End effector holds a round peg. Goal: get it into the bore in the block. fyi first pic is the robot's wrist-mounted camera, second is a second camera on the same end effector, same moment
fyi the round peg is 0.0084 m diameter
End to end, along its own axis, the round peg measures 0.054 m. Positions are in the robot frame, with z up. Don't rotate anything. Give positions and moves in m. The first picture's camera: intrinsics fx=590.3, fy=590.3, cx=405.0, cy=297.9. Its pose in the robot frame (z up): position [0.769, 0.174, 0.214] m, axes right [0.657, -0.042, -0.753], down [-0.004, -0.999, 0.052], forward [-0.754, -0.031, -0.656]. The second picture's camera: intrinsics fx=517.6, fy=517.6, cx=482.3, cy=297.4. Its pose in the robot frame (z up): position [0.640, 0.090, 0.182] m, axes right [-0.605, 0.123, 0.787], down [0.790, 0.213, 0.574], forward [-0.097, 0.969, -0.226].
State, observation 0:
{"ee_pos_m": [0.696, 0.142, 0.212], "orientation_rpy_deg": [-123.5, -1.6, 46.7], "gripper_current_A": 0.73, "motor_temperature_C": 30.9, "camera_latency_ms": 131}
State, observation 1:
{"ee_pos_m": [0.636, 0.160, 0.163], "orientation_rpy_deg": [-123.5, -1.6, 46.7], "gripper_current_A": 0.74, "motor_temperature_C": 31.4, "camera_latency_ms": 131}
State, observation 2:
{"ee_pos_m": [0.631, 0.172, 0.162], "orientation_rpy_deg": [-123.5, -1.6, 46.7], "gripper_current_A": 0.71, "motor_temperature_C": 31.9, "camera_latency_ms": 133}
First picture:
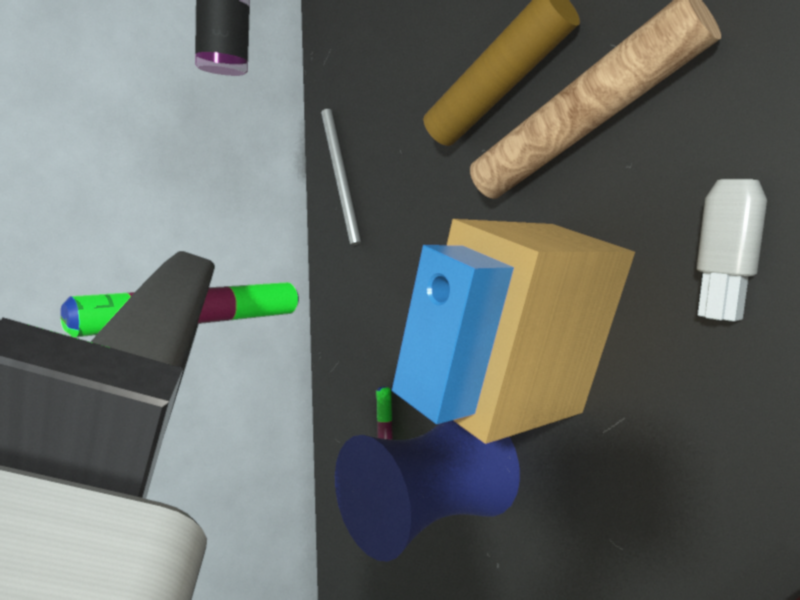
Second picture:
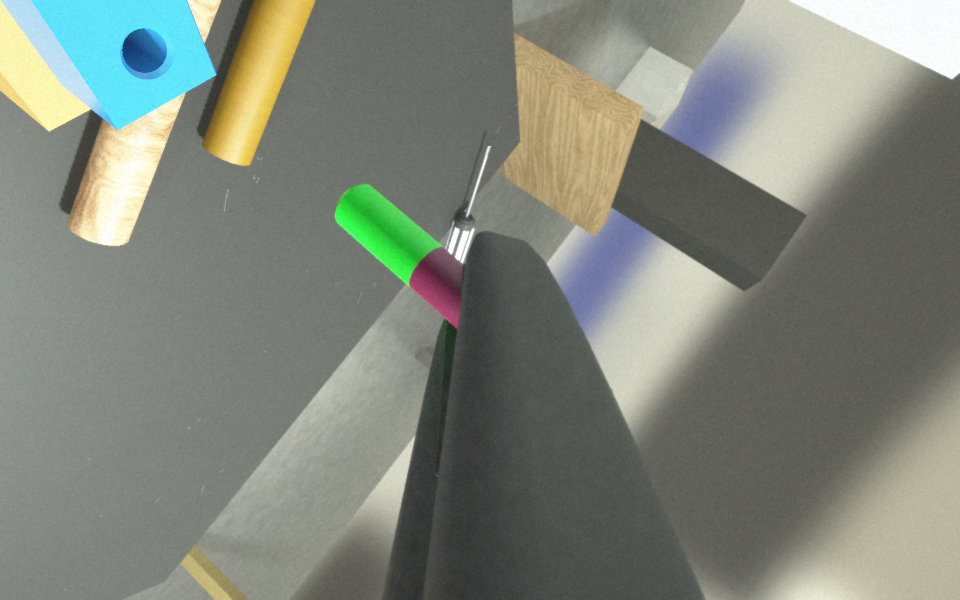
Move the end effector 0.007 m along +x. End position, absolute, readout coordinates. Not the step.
[0.638, 0.172, 0.162]
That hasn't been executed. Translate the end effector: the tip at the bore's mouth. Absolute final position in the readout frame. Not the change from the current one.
[0.631, 0.172, 0.108]
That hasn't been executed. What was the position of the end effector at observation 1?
[0.636, 0.160, 0.163]
